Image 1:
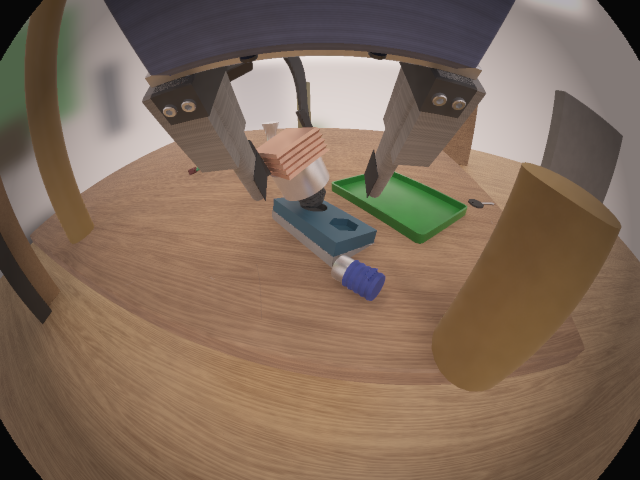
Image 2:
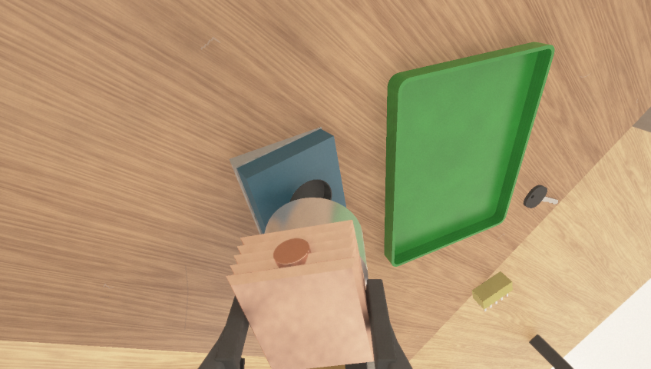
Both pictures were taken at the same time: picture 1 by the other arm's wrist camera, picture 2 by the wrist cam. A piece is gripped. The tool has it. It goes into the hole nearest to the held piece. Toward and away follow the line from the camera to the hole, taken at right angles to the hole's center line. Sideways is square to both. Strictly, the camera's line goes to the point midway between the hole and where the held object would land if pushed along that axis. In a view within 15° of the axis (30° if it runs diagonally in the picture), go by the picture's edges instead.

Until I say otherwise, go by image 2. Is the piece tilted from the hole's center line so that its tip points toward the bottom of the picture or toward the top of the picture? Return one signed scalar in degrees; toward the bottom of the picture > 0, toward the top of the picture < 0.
-27
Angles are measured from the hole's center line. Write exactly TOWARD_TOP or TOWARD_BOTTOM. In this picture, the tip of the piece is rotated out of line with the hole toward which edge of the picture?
TOWARD_TOP
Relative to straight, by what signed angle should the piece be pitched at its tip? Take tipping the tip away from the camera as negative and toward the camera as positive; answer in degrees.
+23°
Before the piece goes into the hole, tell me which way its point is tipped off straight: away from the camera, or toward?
Away
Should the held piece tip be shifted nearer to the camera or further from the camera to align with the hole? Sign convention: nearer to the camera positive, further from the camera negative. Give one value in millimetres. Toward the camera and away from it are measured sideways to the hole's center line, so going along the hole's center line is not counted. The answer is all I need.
+2.3
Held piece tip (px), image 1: (315, 201)
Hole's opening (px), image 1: (313, 206)
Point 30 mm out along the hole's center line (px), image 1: (317, 179)
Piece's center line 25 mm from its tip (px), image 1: (305, 183)
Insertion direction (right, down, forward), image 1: [-0.14, 0.86, 0.49]
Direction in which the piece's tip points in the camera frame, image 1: [0.39, 0.65, 0.66]
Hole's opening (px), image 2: (311, 202)
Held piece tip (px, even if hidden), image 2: (315, 212)
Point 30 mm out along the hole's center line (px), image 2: (340, 228)
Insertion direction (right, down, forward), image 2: [-0.55, -0.42, 0.72]
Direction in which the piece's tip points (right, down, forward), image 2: [0.01, -0.50, 0.87]
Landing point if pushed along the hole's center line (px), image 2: (310, 207)
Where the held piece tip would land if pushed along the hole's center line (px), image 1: (314, 207)
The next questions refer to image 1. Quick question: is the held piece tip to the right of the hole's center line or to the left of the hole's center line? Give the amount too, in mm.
0.9 mm right
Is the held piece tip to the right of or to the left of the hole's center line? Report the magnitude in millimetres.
0.9 mm right
